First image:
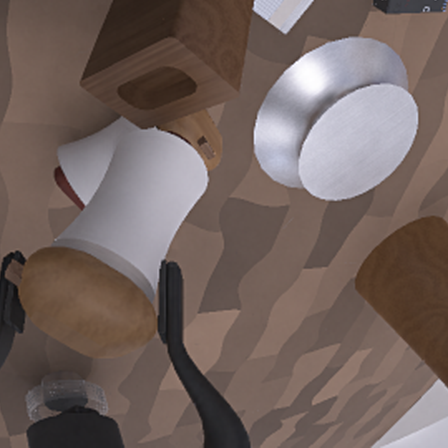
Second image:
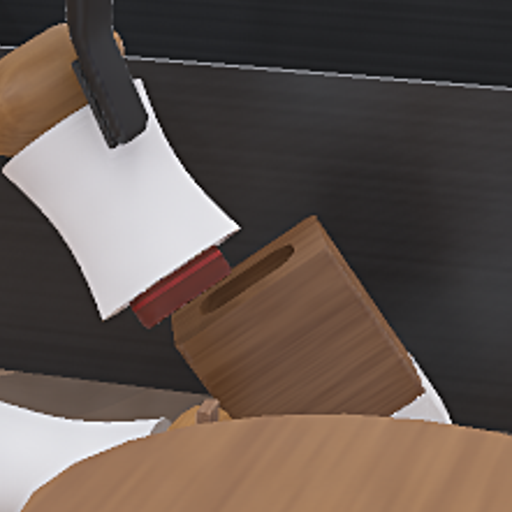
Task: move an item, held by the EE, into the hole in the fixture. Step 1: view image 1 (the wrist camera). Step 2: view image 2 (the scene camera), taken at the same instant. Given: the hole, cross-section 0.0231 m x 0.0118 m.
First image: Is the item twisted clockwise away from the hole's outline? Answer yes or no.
No

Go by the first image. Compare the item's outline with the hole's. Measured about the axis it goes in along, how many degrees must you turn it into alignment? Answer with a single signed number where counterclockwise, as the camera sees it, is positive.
-25 degrees

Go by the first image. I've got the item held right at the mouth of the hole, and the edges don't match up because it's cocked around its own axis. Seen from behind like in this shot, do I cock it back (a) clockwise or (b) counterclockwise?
a

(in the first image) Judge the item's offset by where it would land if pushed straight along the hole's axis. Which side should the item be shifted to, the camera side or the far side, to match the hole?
The camera side, 17.5 mm.

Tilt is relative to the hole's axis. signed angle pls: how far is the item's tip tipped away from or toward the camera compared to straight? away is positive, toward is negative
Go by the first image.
+10°

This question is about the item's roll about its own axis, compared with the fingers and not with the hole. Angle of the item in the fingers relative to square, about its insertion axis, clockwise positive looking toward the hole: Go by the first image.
+28°

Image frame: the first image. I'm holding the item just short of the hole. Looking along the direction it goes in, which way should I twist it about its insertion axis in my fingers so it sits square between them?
Counterclockwise

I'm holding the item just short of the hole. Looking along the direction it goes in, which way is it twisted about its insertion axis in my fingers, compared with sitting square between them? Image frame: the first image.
Clockwise

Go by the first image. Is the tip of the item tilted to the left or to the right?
The tip is tilted to the right.

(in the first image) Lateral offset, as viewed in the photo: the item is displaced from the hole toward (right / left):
Right
